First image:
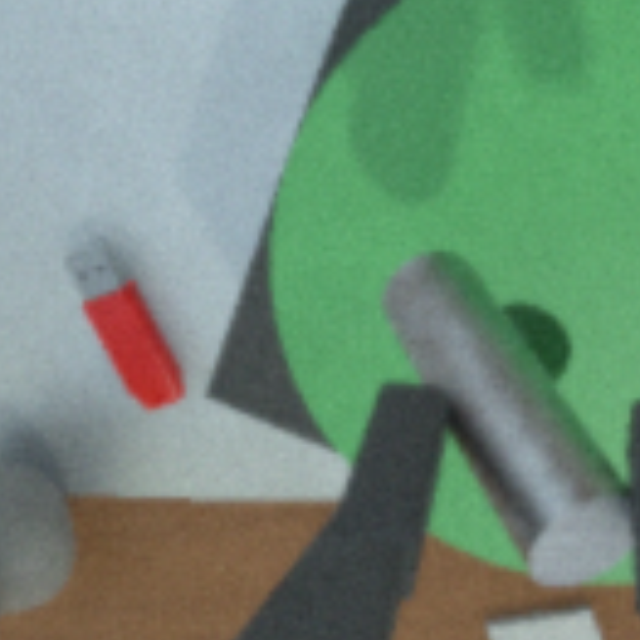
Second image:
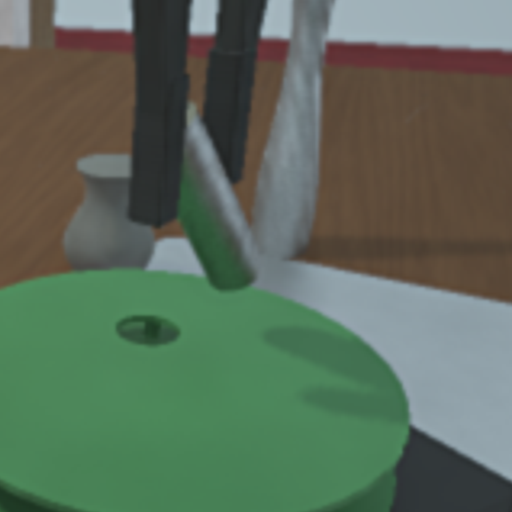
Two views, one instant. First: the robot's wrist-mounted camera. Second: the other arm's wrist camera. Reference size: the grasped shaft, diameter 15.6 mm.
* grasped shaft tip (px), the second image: [235, 270]
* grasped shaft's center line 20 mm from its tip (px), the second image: [211, 218]
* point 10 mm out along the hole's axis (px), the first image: [516, 376]
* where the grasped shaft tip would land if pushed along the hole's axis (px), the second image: [228, 330]
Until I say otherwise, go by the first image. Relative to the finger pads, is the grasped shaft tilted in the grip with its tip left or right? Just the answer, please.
left
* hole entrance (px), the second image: [147, 329]
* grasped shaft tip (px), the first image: [430, 293]
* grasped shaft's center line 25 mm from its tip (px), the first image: [494, 396]
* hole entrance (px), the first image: [519, 350]
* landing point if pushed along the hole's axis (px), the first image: [443, 249]
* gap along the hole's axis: 18.8 mm
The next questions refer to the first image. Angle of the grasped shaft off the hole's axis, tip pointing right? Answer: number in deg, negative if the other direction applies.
-29.4
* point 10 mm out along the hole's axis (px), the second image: [150, 298]
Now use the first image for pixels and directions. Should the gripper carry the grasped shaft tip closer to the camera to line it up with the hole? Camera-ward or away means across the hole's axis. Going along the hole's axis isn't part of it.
no
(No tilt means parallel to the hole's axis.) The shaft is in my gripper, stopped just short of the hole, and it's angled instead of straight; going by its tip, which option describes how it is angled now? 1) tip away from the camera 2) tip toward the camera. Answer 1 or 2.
2
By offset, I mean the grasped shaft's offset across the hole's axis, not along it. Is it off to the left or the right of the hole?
left
